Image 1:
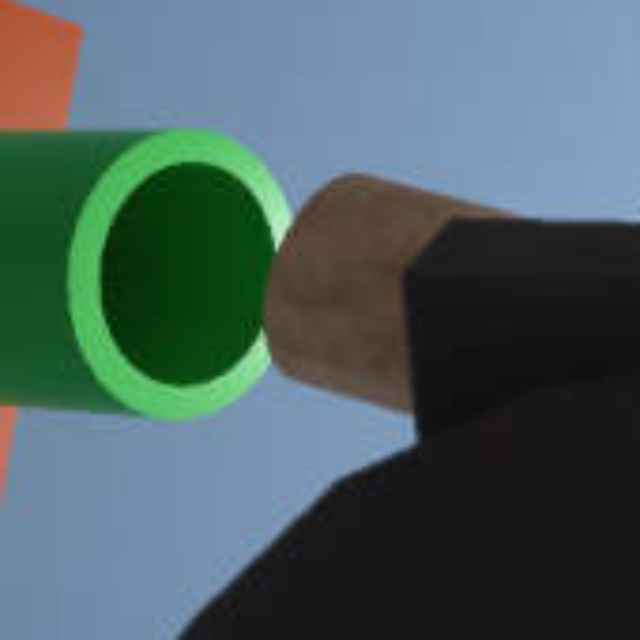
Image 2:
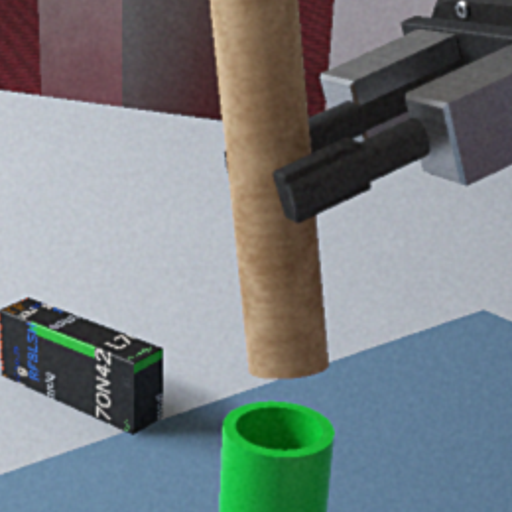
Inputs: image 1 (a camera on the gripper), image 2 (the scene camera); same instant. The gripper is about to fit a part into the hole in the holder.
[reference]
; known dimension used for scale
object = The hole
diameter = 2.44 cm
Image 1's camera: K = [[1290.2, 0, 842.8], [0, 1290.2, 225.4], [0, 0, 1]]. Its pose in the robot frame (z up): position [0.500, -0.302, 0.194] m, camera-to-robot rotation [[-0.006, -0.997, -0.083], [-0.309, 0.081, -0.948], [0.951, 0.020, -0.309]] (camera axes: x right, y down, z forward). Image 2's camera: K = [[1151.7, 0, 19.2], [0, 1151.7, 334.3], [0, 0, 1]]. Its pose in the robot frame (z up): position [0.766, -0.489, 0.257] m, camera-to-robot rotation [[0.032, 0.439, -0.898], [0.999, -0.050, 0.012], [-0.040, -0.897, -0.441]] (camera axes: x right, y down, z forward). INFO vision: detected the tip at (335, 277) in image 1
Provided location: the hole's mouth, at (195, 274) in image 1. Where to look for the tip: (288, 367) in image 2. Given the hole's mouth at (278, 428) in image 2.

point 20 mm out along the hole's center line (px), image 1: (349, 280)
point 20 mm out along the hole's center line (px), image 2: (282, 366)
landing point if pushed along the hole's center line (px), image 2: (284, 428)
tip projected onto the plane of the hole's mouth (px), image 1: (183, 271)
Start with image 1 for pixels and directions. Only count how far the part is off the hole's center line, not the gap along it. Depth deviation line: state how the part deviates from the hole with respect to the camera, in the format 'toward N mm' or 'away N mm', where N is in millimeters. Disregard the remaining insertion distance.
toward 2 mm
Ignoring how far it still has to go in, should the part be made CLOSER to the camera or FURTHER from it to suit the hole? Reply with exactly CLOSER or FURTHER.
FURTHER
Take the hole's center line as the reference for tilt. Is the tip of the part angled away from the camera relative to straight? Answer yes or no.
no
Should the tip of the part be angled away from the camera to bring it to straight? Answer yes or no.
yes
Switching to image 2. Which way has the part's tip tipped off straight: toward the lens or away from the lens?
Toward the lens, by 11.6°.
